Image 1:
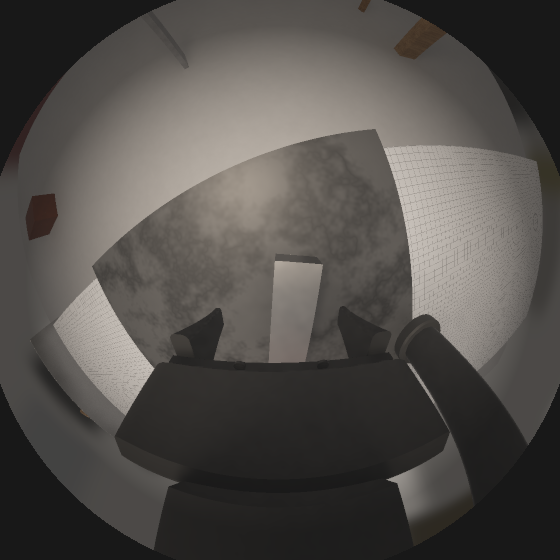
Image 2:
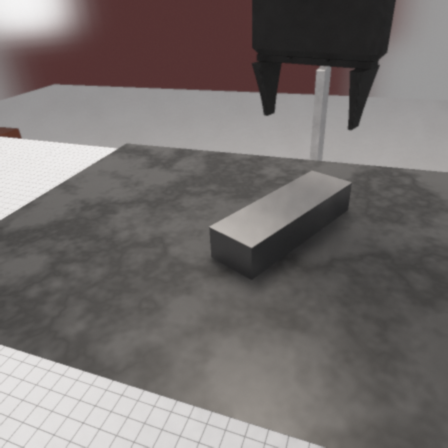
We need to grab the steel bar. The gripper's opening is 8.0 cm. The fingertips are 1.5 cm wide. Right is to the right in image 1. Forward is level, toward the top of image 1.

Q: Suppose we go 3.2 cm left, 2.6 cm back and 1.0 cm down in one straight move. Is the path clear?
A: Yes
